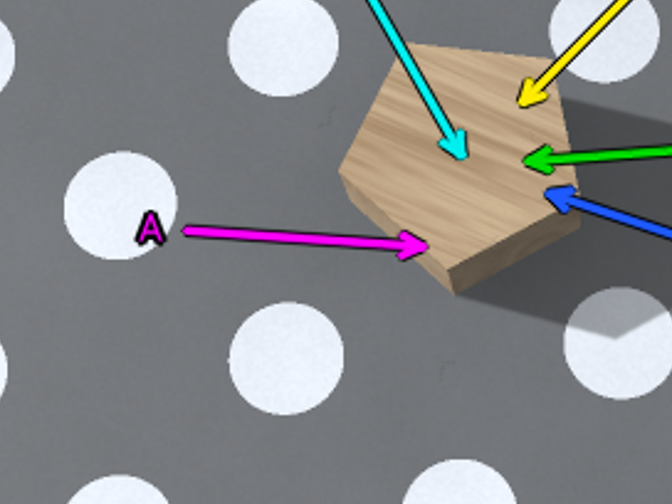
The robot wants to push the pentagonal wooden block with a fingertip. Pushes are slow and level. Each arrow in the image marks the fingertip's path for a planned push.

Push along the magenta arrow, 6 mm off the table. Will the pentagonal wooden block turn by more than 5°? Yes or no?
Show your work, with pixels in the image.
The push goes from (186, 230) to (422, 246).
In the image, it goes mostly right.
The center of mass is at (467, 163). Projected to the push's height, it's at (468, 167).
The push's line passes below the center of mass.
Pushing right, below the center of mass, turns it counterclockwise.
Answer: Yes
